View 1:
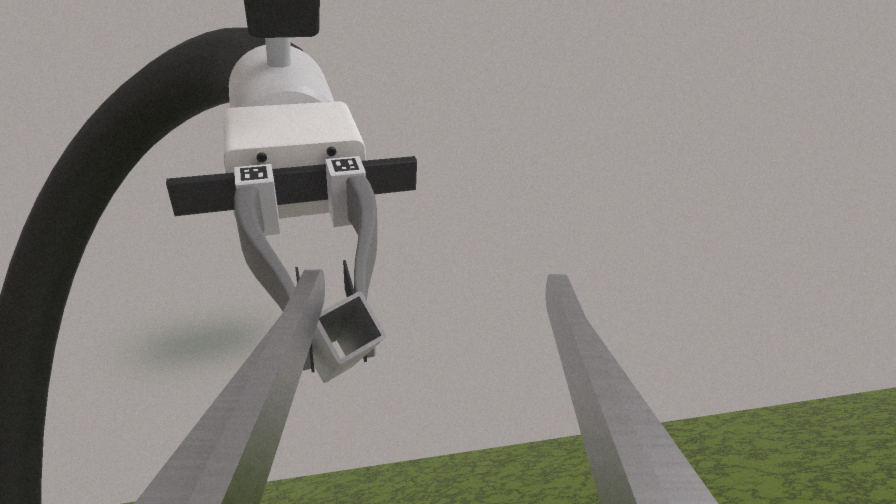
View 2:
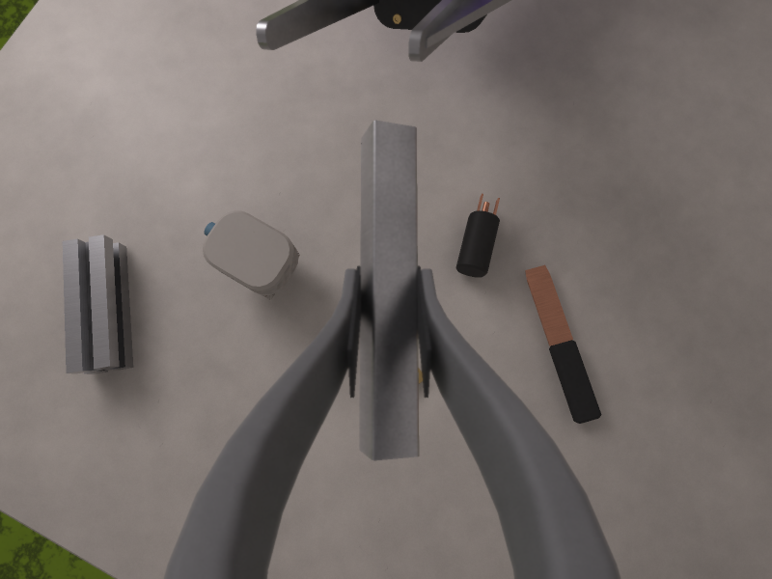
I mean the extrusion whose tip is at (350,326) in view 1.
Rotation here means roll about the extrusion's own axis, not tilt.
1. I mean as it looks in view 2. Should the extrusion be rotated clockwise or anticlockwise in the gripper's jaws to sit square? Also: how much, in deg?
19.5° anticlockwise

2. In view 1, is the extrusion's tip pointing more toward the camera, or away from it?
toward

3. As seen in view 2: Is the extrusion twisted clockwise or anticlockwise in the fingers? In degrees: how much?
19.5° clockwise
